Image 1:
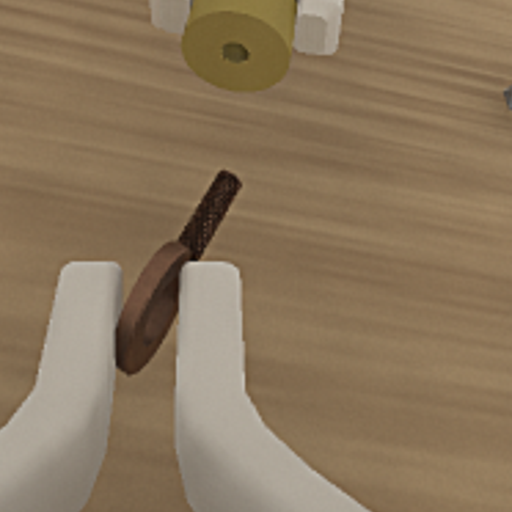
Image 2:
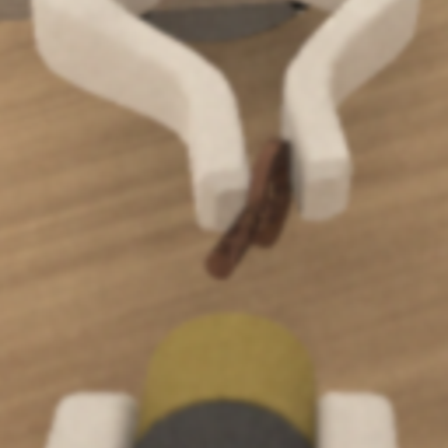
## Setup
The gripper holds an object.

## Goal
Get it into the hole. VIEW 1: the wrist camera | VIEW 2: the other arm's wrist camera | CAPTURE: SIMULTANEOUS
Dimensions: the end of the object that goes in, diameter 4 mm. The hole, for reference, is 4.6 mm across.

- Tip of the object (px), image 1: x=230, y=178
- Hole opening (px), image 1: x=234, y=53
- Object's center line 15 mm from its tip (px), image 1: x=176, y=269
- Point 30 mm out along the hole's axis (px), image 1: x=196, y=212
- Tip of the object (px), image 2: x=217, y=267
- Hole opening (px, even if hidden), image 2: x=231, y=380
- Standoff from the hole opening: 22 mm
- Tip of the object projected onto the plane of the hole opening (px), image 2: x=202, y=399
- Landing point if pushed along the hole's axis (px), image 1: x=253, y=67

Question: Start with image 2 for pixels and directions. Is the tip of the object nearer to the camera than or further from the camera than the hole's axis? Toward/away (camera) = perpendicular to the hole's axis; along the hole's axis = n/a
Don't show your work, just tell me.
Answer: Further

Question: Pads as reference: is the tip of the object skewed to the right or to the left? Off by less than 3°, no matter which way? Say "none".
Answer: Left

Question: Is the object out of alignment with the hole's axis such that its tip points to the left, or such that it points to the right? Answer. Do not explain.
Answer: Left

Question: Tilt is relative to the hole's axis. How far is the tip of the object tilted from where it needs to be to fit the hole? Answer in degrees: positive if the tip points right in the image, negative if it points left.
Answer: -18.7°

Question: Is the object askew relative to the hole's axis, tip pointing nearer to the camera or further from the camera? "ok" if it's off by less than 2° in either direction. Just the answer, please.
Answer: Nearer

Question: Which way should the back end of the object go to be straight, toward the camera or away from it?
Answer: Toward the camera, by 3.4°.

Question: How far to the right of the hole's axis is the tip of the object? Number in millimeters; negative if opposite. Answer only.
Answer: -3

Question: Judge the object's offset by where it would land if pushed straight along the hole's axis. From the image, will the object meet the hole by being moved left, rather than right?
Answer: No

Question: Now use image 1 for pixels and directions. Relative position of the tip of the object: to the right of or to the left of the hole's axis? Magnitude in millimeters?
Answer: 4 mm right

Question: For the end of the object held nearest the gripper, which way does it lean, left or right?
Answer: left

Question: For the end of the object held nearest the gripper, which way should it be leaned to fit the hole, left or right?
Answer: right
